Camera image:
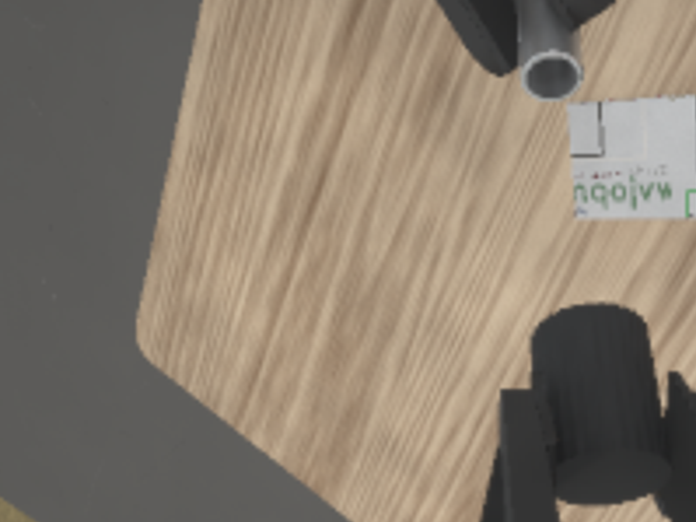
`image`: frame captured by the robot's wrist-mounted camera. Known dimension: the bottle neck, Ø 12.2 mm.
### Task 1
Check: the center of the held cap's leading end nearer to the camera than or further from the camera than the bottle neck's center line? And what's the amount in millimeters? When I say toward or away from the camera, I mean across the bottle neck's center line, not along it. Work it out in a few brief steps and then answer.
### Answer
Leading end at [588, 337], bottle neck at [552, 78]
Gap along the axis ≈ 59.4 mm
Pushed straight on, it lands at [567, 78]
Its miss has a component of 2.1 px further from the camera
Scale that way ≈ 4.14 px/mm
Offset = 2.1 / 4.14 = 0.5 mm
So: Further, 0.5 mm
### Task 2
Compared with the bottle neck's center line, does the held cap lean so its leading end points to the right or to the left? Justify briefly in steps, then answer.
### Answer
Leading end at [588, 337]
20 mm back along its center line: [603, 451]
If it were straight, that would be at [597, 452]
The difference has a component of 5.9 px to the right
At about 6.93 px/mm, that's 5.9 / 6.93 = 0.9 mm
Its back end leans asin(0.9 / 20) = 3° that way, so its leading end points to the left
So: Left
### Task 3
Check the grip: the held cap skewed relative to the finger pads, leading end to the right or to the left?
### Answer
Left
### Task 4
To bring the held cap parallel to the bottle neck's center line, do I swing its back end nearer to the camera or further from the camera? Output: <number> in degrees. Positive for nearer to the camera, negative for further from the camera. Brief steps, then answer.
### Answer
Leading end at [588, 337]
20 mm back along its center line: [603, 451]
If it were straight, that would be at [597, 452]
The difference has a component of 0.5 px nearer to the camera
At about 3.1 px/mm, that's 0.5 / 3.1 = 0.2 mm
Its back end leans asin(0.2 / 20) = 1° that way, so its leading end points further from the camera
So: -1
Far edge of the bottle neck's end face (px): [554, 103]
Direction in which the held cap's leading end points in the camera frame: [-0.05, -0.84, 0.54]
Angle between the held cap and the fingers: 38 deg
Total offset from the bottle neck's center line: 3.0 mm
